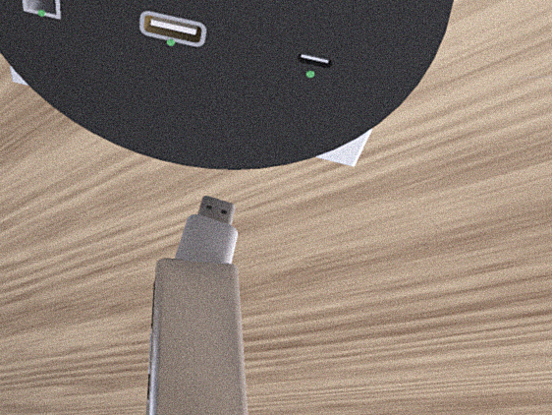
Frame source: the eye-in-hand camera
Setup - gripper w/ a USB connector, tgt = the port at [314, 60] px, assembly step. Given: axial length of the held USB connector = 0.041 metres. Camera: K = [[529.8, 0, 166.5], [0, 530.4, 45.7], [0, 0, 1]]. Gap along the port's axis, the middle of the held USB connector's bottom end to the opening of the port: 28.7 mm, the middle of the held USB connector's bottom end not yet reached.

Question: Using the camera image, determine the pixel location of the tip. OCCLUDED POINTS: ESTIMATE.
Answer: (219, 201)
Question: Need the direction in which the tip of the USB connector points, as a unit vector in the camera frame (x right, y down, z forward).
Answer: [0.30, -0.59, 0.75]
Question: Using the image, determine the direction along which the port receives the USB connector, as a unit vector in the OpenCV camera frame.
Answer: [0.25, -0.60, 0.76]
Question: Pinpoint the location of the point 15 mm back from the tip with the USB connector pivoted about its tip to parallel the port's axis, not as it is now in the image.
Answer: (207, 256)
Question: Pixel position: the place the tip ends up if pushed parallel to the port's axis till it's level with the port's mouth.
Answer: (236, 119)
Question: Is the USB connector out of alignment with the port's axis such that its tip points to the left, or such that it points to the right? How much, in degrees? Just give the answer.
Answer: right, 3°
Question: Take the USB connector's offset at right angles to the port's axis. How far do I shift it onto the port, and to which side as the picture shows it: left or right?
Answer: 18.0 mm to the right
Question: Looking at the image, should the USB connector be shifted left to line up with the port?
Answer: No
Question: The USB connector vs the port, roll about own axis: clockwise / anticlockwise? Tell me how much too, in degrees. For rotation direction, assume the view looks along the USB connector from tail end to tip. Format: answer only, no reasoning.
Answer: 0°
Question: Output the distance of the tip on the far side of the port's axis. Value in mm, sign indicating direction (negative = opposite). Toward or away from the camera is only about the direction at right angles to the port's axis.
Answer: +25.3
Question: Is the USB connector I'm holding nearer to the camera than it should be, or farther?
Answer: It's farther than it should be.
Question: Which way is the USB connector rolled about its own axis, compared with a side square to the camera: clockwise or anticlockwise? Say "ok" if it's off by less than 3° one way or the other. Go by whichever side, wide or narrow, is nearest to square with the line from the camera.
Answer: ok
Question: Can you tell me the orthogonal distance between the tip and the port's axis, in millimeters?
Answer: 31.1 mm
